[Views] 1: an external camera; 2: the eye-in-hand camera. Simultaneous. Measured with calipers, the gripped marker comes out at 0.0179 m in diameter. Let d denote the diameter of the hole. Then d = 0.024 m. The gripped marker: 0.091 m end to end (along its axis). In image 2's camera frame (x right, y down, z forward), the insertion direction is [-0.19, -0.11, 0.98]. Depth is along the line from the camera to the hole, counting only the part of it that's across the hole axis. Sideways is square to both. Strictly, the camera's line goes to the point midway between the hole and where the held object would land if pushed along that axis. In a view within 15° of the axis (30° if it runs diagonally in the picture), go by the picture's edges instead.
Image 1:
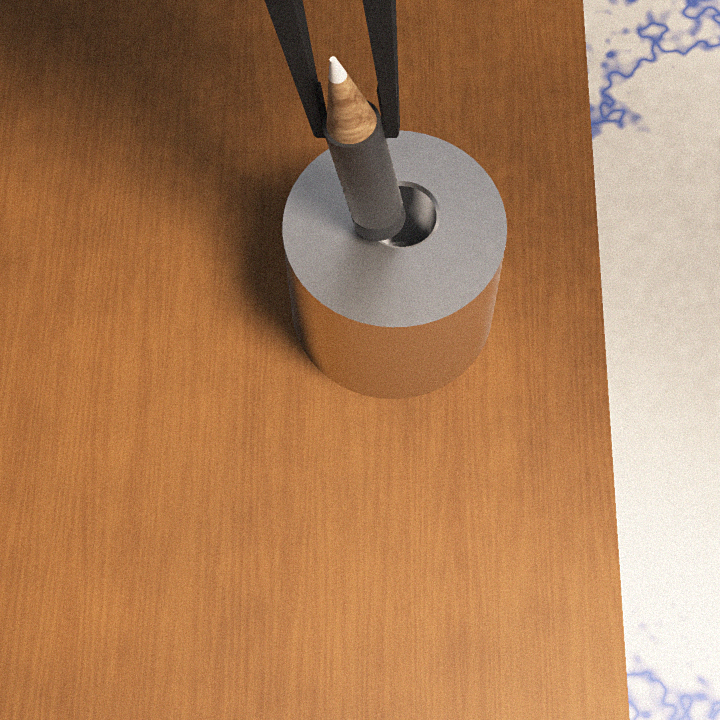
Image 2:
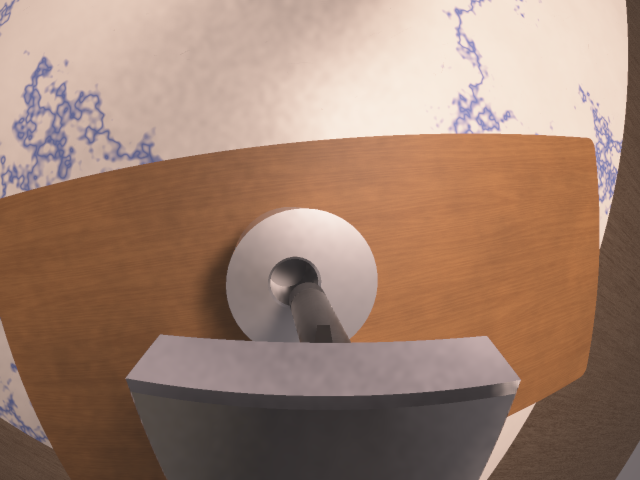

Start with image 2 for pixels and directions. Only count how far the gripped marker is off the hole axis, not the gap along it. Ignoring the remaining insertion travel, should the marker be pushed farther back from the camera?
No.

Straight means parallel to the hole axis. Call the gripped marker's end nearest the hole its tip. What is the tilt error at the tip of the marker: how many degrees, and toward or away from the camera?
8° toward the camera

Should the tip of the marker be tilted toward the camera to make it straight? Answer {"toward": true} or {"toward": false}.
{"toward": false}

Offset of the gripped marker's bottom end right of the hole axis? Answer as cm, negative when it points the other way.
0.15

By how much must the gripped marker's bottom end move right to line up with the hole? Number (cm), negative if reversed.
-0.15

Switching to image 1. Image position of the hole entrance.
(401, 214)

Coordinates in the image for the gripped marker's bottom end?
(379, 219)

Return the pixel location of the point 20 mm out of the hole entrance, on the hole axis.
(402, 184)

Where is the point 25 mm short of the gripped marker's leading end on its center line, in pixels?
(368, 180)

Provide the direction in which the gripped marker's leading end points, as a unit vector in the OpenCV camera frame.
[0.16, 0.41, 0.90]

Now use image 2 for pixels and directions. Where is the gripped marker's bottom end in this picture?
(306, 298)

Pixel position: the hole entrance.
(294, 283)

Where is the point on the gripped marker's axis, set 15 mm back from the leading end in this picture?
(312, 312)

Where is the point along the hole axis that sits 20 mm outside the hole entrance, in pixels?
(300, 293)

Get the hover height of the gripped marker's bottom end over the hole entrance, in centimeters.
0.42

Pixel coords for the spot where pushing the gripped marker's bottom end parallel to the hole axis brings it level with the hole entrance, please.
(305, 296)

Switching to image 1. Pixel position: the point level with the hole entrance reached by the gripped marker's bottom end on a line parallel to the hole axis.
(379, 225)

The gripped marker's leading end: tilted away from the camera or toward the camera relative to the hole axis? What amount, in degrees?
0 degrees
